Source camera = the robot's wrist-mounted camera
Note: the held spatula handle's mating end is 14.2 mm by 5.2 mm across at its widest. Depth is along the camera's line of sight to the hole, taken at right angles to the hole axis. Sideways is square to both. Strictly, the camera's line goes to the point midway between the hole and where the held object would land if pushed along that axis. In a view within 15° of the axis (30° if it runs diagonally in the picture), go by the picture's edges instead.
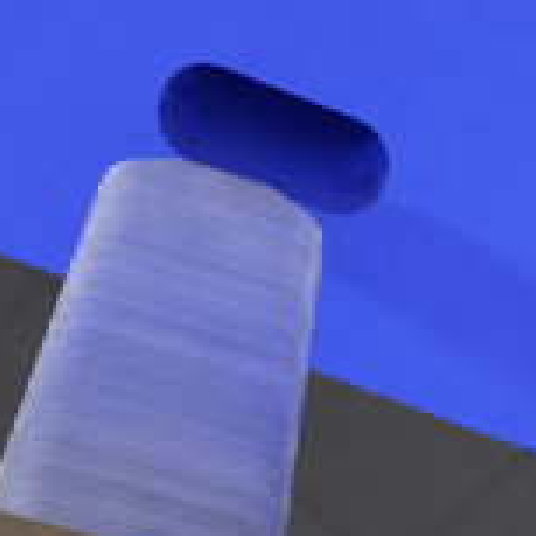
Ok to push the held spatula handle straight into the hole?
Not yet. Swing the held spatula handle's tail end 5.4° left and 3.9° to the near side, pivoting on its leading end. Shift the held spatula handle 1.7 mm right and 2.7 mm to the near side. Then slide it straight in.
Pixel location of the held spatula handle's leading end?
[218, 194]
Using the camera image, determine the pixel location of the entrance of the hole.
[273, 140]
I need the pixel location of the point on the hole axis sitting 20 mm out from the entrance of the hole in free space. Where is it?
[224, 250]
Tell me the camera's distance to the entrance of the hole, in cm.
12.6 cm
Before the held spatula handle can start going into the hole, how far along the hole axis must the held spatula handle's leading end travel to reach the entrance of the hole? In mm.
5.8 mm
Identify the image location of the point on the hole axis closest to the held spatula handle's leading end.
[260, 169]
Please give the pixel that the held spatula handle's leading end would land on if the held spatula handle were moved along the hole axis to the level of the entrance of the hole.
[232, 165]
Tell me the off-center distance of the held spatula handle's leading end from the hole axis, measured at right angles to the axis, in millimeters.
3.2
